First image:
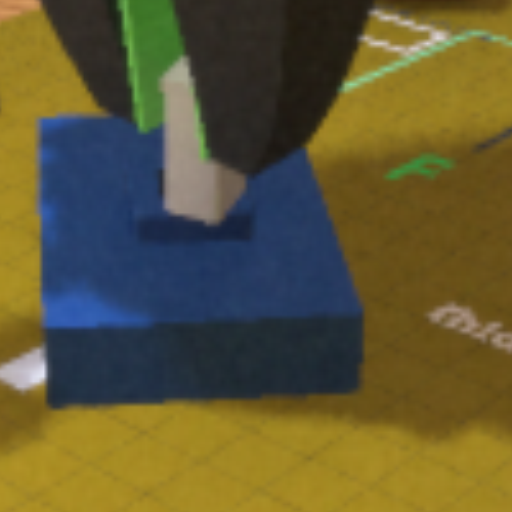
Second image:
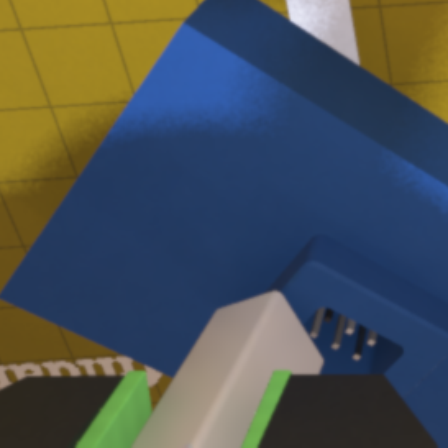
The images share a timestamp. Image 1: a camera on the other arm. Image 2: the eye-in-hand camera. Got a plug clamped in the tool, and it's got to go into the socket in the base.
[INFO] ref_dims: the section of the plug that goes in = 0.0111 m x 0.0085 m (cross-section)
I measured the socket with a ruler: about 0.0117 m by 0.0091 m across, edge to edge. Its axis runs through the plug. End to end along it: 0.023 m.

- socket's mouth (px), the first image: (188, 183)
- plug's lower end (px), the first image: (206, 200)
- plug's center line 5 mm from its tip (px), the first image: (206, 171)
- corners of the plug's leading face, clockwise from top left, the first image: (195, 177), (247, 188), (218, 225), (165, 212)
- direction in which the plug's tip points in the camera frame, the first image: [-0.07, 0.84, 0.55]
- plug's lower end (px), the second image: (270, 336)
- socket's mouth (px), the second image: (343, 350)
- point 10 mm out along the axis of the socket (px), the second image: (326, 427)
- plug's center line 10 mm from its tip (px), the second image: (234, 407)
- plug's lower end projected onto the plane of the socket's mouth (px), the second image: (272, 330)
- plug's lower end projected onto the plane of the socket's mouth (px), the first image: (206, 205)
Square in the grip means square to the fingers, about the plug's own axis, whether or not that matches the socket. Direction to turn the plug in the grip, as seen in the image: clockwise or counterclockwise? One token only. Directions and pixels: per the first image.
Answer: clockwise
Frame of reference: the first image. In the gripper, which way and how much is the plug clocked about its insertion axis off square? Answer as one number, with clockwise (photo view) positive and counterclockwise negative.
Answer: -23.4°
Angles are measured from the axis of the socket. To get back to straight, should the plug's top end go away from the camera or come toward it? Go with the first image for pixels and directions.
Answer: Away
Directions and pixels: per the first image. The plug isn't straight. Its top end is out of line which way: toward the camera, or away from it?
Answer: toward
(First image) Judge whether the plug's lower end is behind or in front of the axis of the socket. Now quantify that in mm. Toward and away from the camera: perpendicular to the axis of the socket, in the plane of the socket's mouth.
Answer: in front, 7.9 mm
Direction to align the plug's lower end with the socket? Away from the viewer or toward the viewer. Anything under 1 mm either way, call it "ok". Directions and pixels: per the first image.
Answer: away
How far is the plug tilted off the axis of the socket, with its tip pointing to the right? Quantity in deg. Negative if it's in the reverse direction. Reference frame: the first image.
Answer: -0.2
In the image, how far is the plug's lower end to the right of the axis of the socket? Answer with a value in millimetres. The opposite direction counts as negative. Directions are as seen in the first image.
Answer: 2.8
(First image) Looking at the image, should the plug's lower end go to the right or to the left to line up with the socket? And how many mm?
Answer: left, 2.8 mm
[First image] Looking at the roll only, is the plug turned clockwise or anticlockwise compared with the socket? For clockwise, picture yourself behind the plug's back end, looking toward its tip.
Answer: clockwise
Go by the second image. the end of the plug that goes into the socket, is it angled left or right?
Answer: right
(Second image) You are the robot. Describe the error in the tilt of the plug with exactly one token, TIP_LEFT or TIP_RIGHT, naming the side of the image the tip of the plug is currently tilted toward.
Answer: TIP_RIGHT
